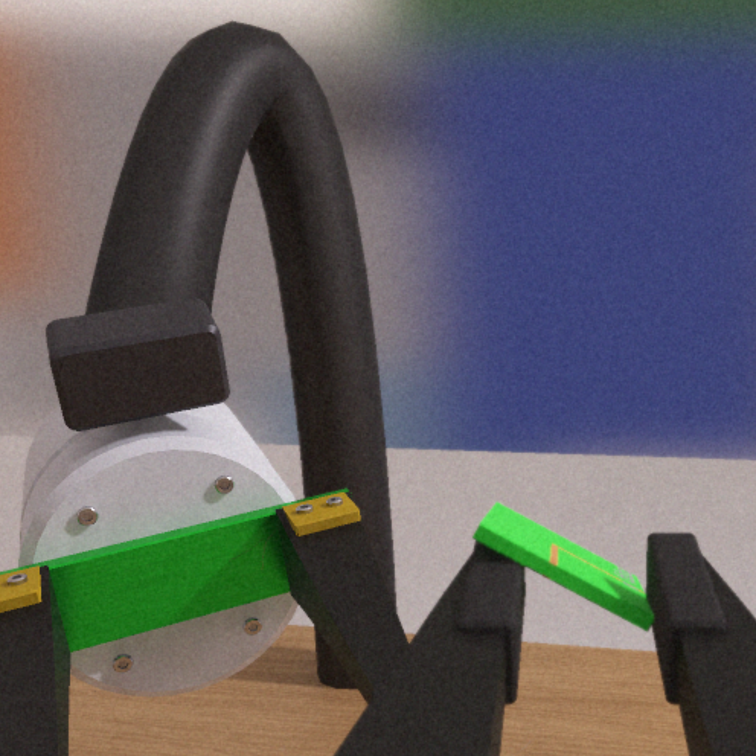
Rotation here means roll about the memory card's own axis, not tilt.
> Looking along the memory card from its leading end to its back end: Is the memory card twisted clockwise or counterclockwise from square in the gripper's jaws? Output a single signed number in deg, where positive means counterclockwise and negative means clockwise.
+28
